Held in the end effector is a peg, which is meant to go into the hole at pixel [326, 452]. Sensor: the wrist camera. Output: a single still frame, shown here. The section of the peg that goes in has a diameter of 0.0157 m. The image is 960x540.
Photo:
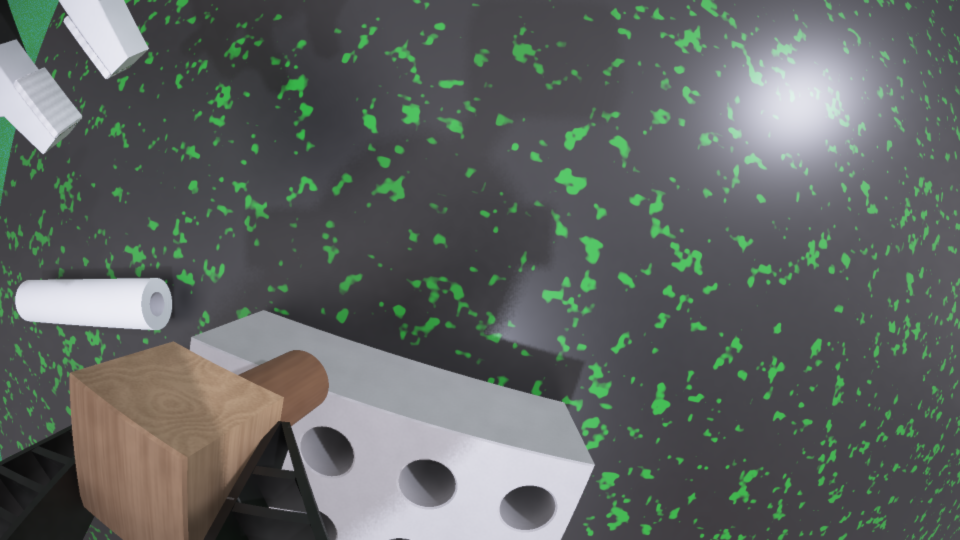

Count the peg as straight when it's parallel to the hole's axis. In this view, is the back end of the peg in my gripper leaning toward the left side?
Yes
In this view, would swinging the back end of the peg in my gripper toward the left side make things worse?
Yes
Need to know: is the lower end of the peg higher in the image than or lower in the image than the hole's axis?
Higher
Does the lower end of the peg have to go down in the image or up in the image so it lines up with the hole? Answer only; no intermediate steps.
Down
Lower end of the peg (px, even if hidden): [305, 377]
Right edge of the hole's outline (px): [353, 454]
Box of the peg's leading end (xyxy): [286, 355, 325, 399]
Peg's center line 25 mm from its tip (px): [251, 410]
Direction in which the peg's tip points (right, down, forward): [0.13, -0.07, 0.99]
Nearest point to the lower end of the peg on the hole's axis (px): [313, 470]
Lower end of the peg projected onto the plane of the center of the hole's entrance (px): [319, 365]
